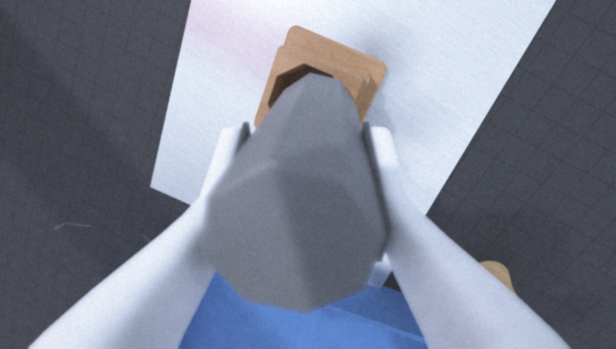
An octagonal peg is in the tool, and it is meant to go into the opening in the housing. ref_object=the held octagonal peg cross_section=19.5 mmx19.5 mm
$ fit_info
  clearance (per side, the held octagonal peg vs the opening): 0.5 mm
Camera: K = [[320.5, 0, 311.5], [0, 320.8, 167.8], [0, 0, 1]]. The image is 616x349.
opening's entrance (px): (305, 104)
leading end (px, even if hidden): (317, 111)
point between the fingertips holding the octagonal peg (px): (306, 139)
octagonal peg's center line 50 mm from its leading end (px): (297, 208)
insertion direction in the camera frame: [0.17, -0.32, 0.93]
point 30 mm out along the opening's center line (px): (276, 123)
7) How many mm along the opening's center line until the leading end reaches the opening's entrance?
Unclear from nearly end-on: about 0 to 10 mm. A side view would help.
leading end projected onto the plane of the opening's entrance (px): (318, 110)
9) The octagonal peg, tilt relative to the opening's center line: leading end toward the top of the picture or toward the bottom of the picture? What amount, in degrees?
up, 6 deg
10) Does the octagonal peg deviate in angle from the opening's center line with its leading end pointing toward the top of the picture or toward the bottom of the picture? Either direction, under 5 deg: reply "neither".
up
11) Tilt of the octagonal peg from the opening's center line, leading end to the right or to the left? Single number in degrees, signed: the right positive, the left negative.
-6
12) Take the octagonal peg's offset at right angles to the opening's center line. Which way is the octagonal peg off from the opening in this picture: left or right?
right
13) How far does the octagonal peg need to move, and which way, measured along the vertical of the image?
1.5 mm toward the top
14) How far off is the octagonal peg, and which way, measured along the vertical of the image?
1.5 mm toward the bottom
